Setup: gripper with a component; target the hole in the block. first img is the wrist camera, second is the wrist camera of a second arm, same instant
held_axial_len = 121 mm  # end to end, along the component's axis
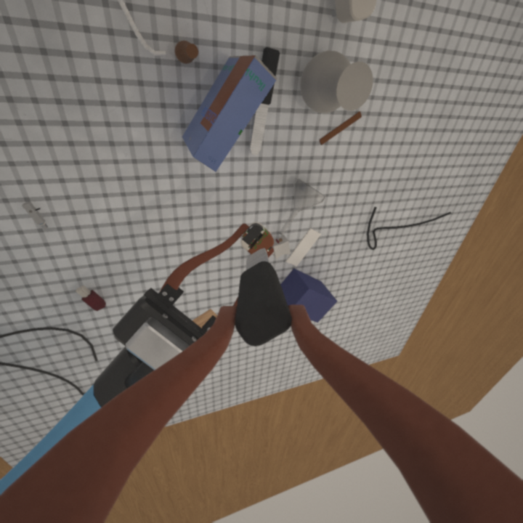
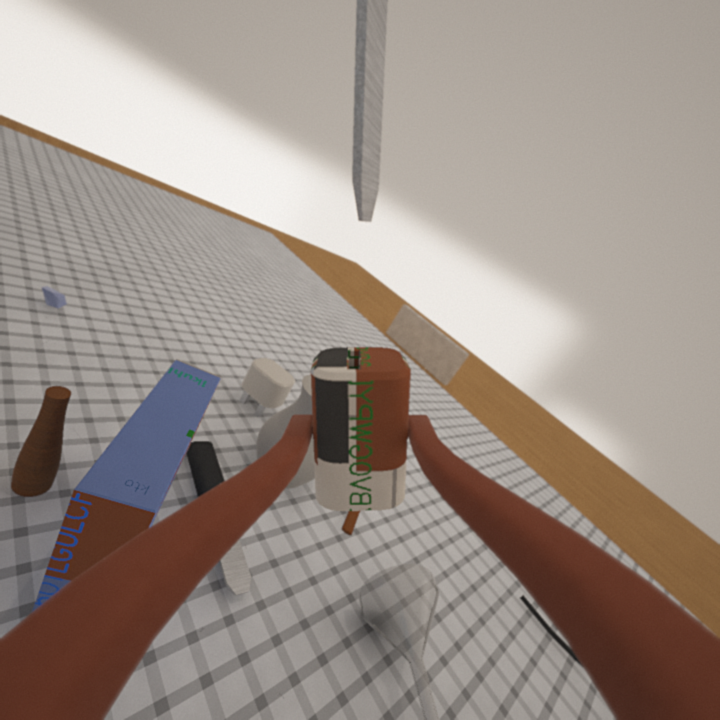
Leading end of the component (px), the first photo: (256, 252)
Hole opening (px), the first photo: (255, 241)
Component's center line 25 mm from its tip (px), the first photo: (256, 260)
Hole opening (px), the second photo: (354, 358)
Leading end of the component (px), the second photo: (365, 222)
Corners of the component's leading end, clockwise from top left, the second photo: (358, 221), (362, 221), (371, 222), (367, 222)
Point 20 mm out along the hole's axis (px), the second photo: (353, 284)
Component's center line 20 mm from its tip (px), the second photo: (368, 125)
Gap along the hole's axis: 35.0 mm
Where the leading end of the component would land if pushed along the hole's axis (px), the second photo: (364, 361)
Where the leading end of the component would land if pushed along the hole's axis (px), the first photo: (256, 245)
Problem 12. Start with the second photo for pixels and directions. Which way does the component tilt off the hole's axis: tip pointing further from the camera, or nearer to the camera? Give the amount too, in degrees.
0°
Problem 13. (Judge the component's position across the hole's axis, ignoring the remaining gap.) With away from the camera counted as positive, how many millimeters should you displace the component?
2.7 mm
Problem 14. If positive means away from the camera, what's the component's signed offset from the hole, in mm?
-2.7 mm
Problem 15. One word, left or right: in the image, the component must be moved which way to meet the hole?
left
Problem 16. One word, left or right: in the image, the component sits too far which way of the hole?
right
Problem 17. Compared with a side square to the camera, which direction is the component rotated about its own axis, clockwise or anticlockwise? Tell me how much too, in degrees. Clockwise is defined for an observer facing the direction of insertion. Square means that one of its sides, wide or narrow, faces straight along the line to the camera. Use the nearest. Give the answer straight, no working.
Clockwise, 16°
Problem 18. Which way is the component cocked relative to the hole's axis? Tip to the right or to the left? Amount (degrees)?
Left, 2°
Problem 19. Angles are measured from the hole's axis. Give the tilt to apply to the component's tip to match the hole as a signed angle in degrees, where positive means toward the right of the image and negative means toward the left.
+2°
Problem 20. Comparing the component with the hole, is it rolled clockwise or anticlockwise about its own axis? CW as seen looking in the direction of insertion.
Clockwise
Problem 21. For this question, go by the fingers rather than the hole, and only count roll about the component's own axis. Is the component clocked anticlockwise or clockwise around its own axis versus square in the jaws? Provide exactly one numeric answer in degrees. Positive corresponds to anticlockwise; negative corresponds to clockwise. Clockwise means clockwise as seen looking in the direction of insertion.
+30
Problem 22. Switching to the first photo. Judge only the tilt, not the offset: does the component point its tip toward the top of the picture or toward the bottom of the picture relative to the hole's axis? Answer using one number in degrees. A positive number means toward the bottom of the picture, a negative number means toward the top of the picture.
-1
